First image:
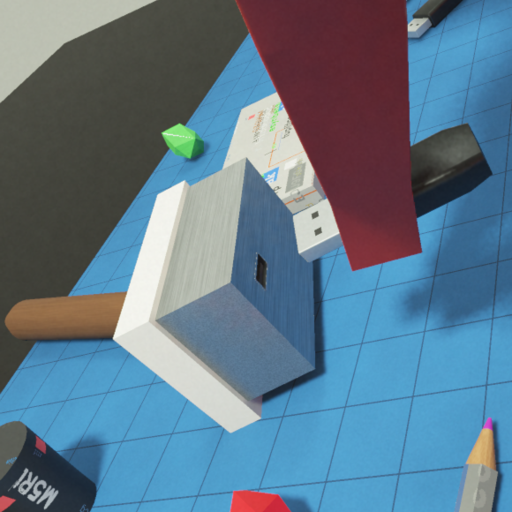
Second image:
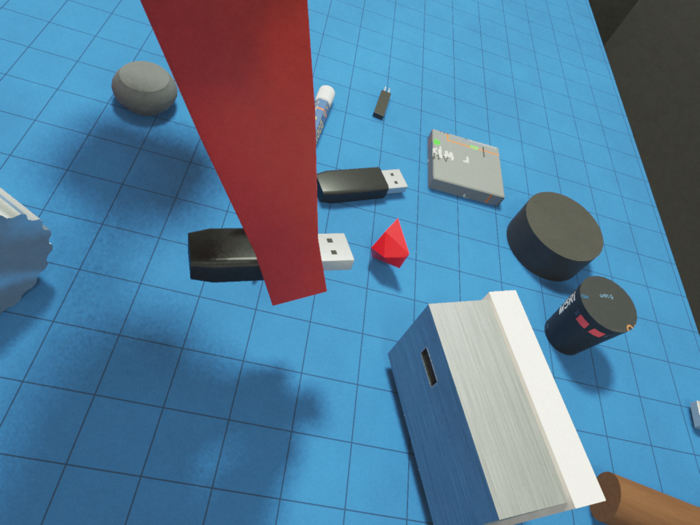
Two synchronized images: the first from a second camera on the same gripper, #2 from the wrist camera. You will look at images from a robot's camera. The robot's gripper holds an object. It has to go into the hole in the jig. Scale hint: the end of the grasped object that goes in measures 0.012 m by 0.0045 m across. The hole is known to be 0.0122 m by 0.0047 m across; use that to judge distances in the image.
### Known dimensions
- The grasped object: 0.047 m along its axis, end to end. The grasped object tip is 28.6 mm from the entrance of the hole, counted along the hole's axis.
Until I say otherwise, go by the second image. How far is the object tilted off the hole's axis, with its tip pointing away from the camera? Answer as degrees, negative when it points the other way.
0
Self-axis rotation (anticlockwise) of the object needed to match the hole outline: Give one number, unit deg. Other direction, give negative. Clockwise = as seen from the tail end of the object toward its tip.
-12
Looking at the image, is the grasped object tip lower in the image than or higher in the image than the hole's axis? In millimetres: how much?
Higher, 39.0 mm
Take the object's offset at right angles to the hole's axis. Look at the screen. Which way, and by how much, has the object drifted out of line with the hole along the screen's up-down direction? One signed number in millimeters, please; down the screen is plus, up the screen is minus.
-39.0 mm
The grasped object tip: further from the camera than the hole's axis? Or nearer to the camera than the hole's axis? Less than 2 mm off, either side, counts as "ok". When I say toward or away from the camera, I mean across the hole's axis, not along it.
Nearer
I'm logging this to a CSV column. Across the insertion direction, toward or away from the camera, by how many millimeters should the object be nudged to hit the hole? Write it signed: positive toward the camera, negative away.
-7.7
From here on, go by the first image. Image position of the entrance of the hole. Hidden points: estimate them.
[261, 271]
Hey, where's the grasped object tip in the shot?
[300, 239]
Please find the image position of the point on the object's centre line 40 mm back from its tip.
[453, 161]
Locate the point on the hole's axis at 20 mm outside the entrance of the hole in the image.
[320, 241]
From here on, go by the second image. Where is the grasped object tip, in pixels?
[347, 251]
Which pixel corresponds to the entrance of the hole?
[428, 367]
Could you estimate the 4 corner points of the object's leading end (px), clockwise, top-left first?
[344, 232], [354, 259], [351, 270], [341, 243]
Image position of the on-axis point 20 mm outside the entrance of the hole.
[373, 373]
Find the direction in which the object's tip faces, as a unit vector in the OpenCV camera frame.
[0.93, -0.03, 0.36]
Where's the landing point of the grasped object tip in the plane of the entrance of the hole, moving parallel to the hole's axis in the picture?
[429, 248]
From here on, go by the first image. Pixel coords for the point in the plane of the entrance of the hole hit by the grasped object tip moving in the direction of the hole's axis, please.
[195, 292]
